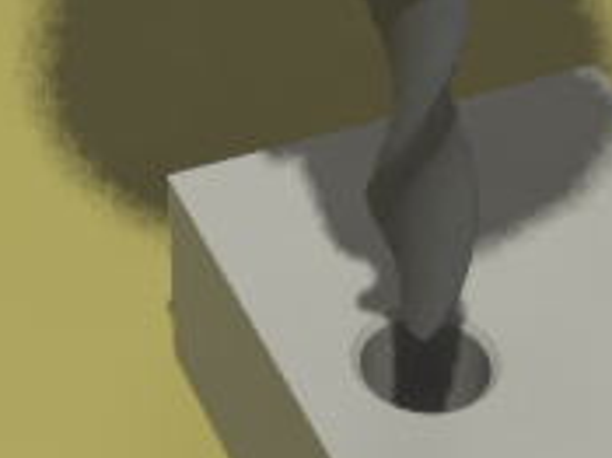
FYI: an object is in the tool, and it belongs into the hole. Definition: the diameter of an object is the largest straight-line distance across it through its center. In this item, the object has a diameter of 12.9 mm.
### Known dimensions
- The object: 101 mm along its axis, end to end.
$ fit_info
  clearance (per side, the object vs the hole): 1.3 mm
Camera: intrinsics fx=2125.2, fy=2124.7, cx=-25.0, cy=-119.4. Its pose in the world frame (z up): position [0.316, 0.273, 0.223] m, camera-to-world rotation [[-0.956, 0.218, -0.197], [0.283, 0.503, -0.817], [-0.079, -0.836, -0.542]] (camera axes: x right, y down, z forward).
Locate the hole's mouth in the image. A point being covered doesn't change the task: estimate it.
[425, 358]
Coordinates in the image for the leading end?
[426, 301]
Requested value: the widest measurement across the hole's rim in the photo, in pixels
132
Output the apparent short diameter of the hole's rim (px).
93
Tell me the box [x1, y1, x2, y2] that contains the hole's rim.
[359, 312, 491, 407]
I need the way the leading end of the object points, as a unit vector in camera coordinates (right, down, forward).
[0.14, 0.84, 0.53]
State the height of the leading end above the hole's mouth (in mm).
6.8
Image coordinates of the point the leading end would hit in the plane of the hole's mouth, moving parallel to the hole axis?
[423, 342]
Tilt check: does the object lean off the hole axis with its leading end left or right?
right
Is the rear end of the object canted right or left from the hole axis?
left
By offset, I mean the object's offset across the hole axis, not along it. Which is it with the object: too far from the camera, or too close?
Too far from the camera, 2.6 mm.
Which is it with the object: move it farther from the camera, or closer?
Move it closer to the camera, 2.6 mm.
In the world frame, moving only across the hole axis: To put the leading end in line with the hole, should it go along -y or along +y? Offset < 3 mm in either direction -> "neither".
neither
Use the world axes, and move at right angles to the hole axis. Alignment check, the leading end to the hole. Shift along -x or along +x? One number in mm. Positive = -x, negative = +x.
-1.0
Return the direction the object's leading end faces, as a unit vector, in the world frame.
[-0.06, 0.03, -1.00]
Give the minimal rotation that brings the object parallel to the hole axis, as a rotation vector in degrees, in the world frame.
[-2, -3, 0]
